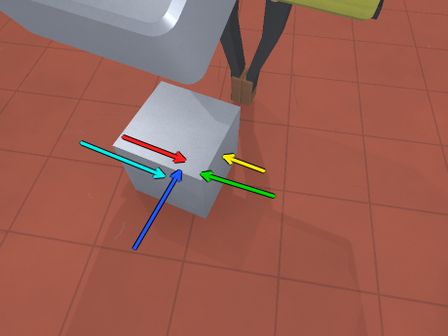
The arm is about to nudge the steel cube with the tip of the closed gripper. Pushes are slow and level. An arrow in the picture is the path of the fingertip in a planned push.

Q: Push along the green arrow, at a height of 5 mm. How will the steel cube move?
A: It slides along with almost no turn.
